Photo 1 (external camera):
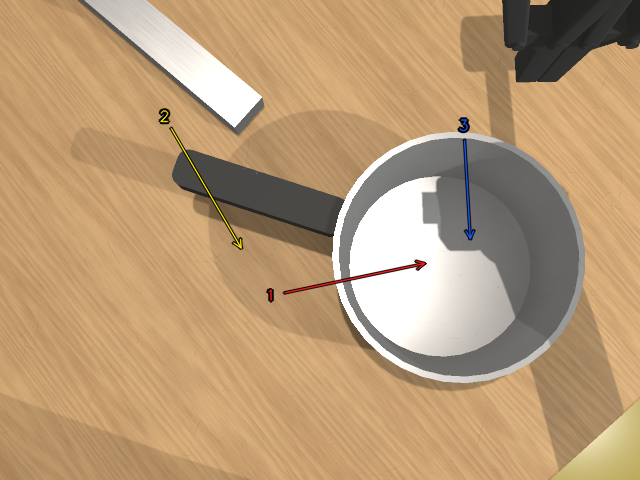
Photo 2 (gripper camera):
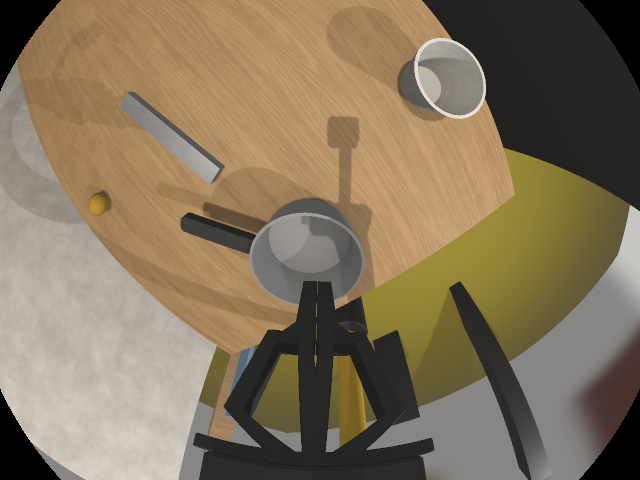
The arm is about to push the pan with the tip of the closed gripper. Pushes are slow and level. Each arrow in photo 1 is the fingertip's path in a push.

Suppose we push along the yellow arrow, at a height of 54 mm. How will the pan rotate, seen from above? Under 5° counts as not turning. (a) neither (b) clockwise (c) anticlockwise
c
